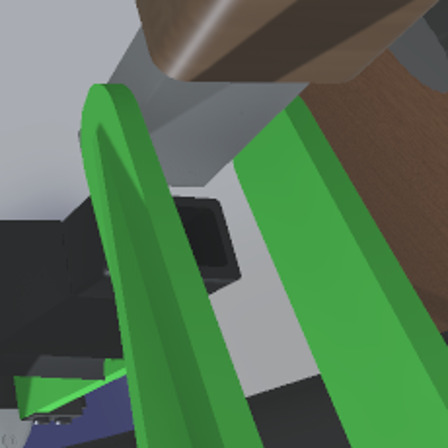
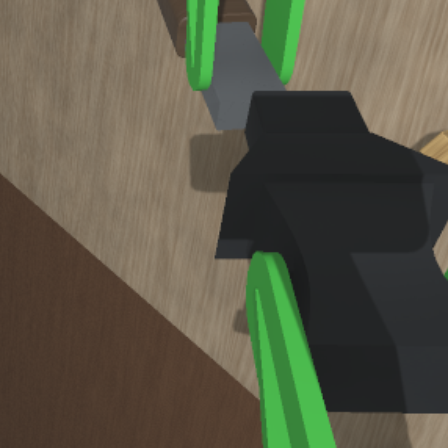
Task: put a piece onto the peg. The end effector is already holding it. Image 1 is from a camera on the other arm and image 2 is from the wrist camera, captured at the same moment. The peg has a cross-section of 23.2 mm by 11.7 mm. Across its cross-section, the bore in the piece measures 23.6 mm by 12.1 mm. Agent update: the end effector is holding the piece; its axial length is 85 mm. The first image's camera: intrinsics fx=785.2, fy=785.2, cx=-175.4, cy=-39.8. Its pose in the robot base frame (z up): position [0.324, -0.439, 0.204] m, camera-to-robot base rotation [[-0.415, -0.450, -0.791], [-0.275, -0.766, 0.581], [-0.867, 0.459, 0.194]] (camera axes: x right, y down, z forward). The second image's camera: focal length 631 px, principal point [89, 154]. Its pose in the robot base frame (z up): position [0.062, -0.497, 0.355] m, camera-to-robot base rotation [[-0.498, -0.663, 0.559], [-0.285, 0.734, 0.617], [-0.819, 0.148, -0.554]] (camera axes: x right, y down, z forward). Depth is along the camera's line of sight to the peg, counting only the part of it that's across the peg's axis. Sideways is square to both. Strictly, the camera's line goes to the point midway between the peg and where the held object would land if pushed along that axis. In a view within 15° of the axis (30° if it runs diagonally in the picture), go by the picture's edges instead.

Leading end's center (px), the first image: [165, 233]
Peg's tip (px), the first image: [140, 157]
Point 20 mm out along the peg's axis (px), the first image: [111, 194]
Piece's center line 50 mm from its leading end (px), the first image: [75, 297]
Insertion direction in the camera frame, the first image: [0.00, -0.60, -0.80]
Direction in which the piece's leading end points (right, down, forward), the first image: [0.12, -0.60, -0.79]
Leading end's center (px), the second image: [295, 113]
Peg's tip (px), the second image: [253, 114]
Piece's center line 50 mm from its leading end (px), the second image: [343, 244]
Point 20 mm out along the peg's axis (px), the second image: [272, 155]
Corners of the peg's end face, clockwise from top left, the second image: [220, 102], [292, 97], [284, 126], [215, 130]
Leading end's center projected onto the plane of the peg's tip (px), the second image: [280, 86]
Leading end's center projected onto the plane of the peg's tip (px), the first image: [190, 210]
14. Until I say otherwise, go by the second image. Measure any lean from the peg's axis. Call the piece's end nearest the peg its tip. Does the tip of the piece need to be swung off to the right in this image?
No.
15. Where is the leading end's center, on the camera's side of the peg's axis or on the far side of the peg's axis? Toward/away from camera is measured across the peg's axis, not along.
Camera's side
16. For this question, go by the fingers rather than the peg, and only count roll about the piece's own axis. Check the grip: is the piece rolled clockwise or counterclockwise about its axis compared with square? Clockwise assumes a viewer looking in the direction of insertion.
Counterclockwise
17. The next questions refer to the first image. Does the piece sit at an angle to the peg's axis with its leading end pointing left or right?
Right
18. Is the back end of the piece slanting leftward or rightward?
It slants leftward.
